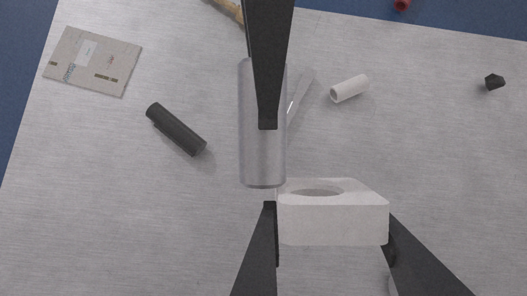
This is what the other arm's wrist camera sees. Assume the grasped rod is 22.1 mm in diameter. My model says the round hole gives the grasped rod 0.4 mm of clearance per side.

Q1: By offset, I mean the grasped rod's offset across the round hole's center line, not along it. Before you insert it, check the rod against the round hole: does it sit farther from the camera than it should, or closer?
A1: Closer

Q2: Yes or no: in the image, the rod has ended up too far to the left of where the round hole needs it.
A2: Yes

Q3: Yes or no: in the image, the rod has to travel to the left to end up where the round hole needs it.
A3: No

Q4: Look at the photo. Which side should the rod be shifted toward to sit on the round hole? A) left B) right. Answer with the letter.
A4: B
